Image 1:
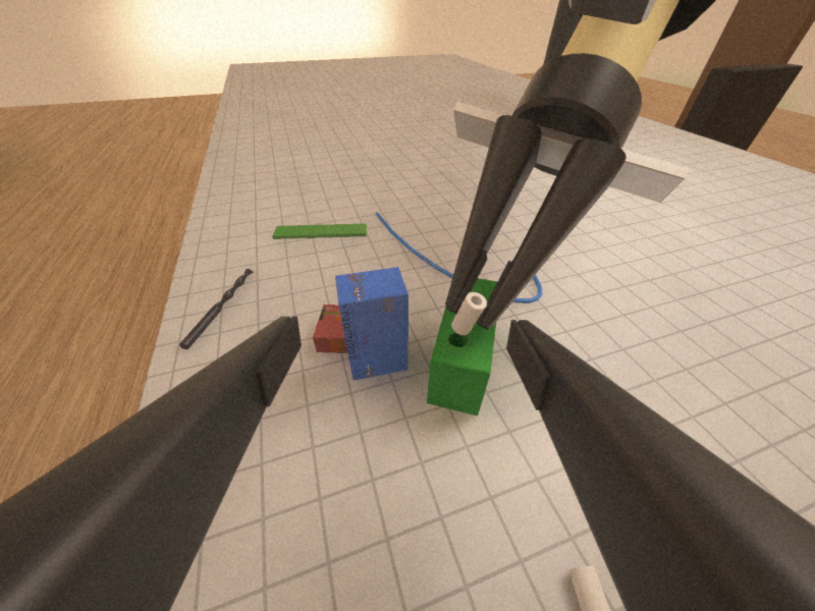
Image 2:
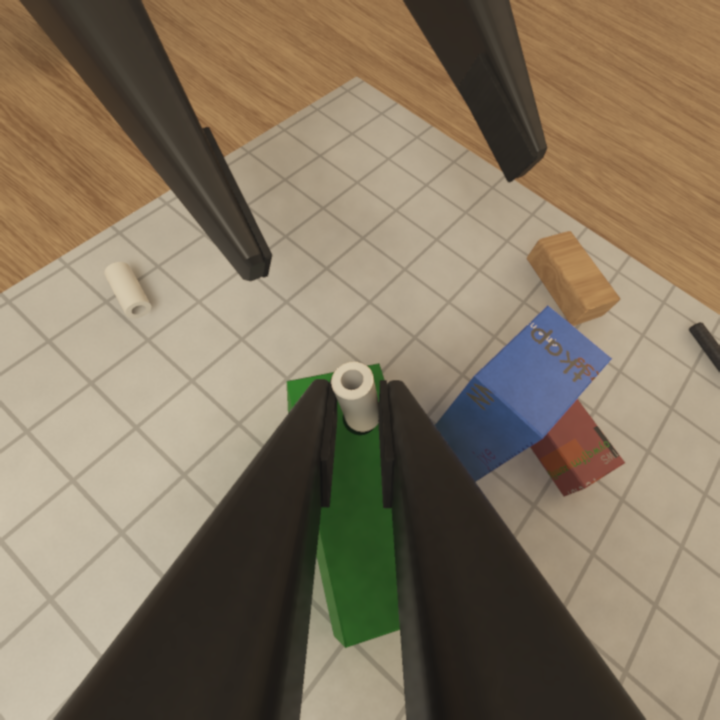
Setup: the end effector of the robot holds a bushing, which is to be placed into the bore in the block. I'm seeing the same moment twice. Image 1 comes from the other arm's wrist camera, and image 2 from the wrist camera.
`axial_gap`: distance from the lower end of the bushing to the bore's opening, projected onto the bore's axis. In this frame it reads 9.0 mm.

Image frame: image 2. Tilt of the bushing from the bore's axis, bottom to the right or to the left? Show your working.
Bottom at (363, 414)
20 mm back along its center line: (353, 385)
If it were straight, that would be at (372, 387)
The difference has a component of 18.6 px to the left
At about 3.9 px/mm, that's 18.6 / 3.9 = 4.8 mm
Its upper end leans asin(4.8 / 20) = 14° that way, so its bottom points to the right
=> Right

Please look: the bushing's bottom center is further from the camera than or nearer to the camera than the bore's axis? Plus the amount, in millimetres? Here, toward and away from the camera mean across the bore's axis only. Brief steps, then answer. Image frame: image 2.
Image 2: bottom at (363, 414), bore at (359, 418)
Image 1: bottom at (461, 326), bore at (458, 339)
Let g be the gap along the axis, d the offset away from image 2's camera, and s the offset to the right in image 2
s ≈ 0.6 mm
In image 2 it looks 1.6 mm out along the axis: 0.36 g + 0.93 d - 0.01 s = 1.6
In image 1 it looks 7.3 mm out along the axis: 0.66 g - 0.61 d + 0.44 s = 7.3
Solving: g = 9.0 mm, d = -1.8 mm
=> Nearer, 1.8 mm

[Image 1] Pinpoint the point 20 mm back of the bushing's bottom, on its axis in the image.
(474, 304)

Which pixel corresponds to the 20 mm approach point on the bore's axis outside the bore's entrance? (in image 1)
(462, 314)

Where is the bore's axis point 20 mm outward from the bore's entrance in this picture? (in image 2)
(368, 394)

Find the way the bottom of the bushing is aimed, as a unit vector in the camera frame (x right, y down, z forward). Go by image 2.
[0.12, 0.47, 0.87]

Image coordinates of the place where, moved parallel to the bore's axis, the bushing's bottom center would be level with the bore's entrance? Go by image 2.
(359, 424)

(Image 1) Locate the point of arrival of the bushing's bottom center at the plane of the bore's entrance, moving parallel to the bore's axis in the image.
(459, 337)

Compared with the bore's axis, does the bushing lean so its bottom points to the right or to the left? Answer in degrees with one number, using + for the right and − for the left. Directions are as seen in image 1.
-13

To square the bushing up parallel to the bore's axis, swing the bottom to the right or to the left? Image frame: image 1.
Right

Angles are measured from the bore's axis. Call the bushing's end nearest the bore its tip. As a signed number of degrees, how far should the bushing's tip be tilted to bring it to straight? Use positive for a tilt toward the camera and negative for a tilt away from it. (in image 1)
+6°

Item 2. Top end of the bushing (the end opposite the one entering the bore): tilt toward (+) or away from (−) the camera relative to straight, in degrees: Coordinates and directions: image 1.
6°
